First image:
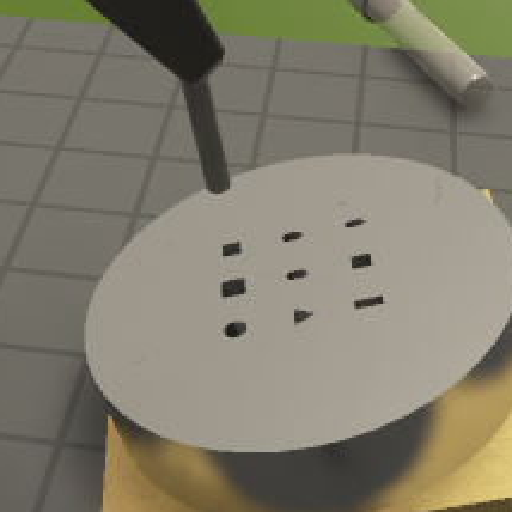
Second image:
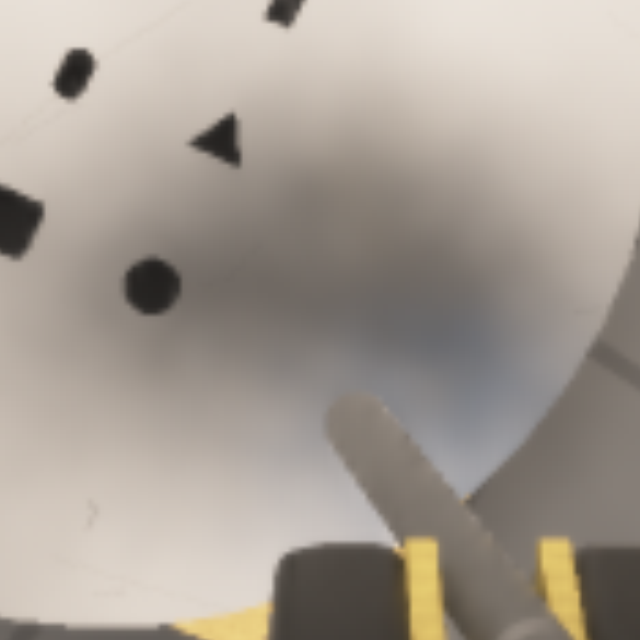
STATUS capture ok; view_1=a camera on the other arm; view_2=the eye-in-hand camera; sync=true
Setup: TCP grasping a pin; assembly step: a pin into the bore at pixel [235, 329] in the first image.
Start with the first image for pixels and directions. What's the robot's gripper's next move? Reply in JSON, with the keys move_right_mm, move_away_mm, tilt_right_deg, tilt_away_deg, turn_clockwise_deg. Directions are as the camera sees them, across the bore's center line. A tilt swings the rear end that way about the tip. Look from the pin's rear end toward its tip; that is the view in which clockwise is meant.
{"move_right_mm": -5.2, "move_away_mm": 14.3, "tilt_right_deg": -3, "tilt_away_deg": 9, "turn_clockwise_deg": 0}
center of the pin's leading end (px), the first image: (219, 187)
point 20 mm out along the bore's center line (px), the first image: (211, 256)
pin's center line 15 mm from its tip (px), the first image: (204, 121)
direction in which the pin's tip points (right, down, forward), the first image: [0.19, 0.64, 0.75]
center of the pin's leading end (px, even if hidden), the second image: (355, 421)
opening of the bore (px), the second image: (151, 286)
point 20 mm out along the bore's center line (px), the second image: (142, 345)
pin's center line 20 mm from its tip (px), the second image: (425, 515)
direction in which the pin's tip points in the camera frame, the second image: [-0.18, -0.14, 0.97]
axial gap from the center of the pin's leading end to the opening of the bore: 45 mm
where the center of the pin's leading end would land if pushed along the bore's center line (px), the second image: (330, 273)
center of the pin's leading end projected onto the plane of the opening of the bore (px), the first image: (273, 366)
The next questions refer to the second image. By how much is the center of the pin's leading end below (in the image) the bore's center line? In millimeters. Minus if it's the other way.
-1
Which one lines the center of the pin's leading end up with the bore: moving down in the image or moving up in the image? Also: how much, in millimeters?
1 mm down
